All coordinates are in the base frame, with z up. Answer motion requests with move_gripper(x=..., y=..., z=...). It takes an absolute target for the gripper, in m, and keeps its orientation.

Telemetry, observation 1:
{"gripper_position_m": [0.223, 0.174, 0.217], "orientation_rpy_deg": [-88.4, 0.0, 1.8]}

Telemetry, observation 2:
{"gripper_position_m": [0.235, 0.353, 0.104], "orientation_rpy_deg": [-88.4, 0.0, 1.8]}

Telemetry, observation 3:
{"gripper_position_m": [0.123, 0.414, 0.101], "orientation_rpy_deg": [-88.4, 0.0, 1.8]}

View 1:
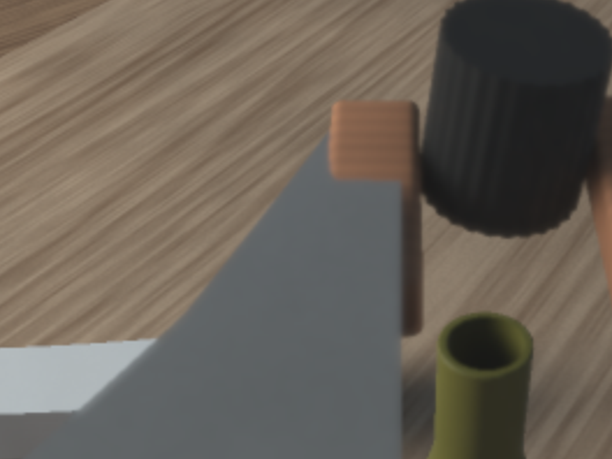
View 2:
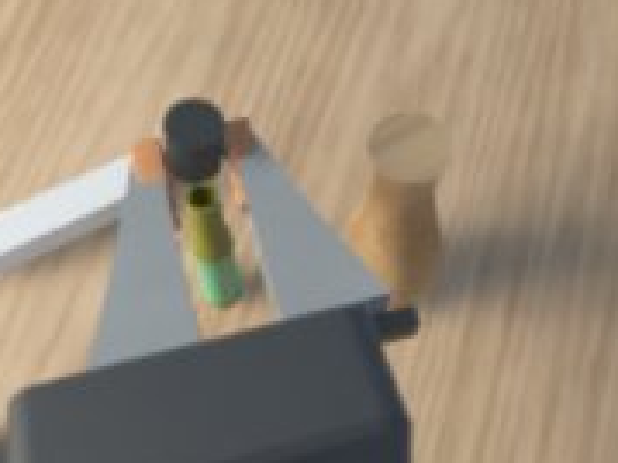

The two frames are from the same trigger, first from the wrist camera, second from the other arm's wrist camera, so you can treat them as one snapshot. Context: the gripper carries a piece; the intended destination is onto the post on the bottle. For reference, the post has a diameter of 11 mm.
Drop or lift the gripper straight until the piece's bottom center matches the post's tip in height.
move_gripper(x=0.123, y=0.414, z=0.074)
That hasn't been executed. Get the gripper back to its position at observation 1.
move_gripper(x=0.223, y=0.174, z=0.217)
